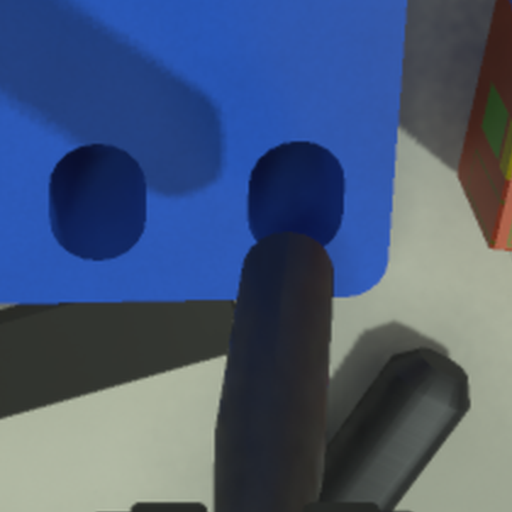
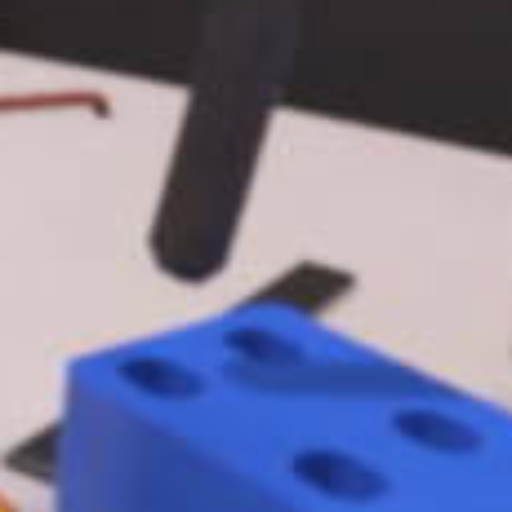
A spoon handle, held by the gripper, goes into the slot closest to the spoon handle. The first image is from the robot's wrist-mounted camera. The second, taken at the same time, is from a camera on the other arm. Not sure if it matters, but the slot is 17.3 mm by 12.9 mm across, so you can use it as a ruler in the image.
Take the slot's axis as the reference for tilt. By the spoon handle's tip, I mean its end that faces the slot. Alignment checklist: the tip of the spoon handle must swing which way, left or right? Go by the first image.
left

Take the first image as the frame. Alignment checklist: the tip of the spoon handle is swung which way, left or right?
right

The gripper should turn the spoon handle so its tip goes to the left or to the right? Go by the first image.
So the tip goes to the left.

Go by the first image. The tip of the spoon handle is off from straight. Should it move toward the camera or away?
toward

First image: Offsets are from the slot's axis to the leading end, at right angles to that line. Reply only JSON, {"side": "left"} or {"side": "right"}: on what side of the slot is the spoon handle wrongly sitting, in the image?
{"side": "left"}

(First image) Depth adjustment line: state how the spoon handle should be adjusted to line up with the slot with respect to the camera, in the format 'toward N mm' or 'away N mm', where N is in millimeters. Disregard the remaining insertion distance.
toward 0.9 mm

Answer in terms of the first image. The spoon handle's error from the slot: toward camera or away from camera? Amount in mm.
Away from camera, 0.9 mm.
